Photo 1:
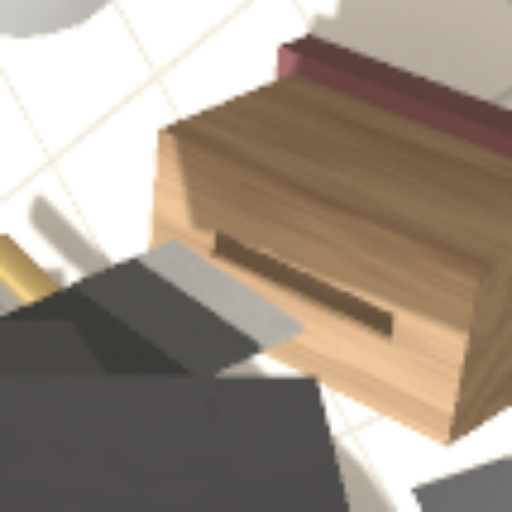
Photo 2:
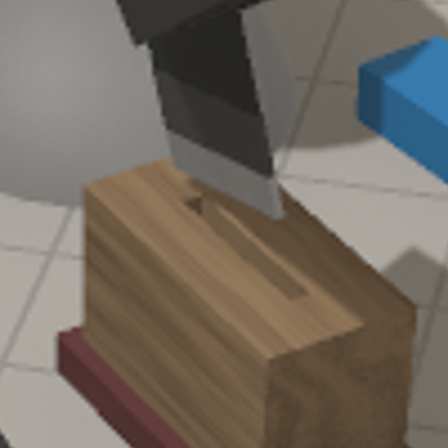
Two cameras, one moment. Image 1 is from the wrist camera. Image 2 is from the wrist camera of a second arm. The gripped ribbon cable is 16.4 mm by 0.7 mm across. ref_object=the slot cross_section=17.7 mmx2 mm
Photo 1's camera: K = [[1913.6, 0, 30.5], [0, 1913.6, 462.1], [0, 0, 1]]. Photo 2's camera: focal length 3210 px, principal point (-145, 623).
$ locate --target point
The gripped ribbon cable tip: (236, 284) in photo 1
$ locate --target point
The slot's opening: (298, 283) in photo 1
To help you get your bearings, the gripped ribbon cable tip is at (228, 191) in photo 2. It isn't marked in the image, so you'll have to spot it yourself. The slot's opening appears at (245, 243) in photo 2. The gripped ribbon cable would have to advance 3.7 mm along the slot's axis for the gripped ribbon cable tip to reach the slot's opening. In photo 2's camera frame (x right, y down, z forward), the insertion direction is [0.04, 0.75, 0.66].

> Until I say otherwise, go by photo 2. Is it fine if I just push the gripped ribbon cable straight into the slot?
No. Tilt the gripped ribbon cable's back end 13.1° right and 5.6° towards the camera, pivoting on its leading end. Twist it 2.6° clockwise, as seen from its back end. Shift the gripped ribbon cable 0.002 m right and 0.003 m towards the camera. Then slide it straight in.
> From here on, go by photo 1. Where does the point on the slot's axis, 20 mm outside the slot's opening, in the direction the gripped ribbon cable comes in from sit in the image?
(123, 375)
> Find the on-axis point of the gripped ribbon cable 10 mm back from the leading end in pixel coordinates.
(131, 331)
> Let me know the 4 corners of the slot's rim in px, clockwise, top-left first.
(213, 231), (391, 316), (388, 338), (211, 253)
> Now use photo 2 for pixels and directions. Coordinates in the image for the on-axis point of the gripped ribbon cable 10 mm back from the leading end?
(206, 90)
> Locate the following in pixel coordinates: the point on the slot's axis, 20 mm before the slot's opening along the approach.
(255, 46)
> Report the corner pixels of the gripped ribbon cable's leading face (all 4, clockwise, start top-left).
(174, 167), (180, 164), (284, 216), (277, 220)
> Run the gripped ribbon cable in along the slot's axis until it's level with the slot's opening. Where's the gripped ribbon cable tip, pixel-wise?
(226, 226)
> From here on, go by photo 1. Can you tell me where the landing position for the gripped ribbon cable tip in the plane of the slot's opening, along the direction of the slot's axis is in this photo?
(266, 268)
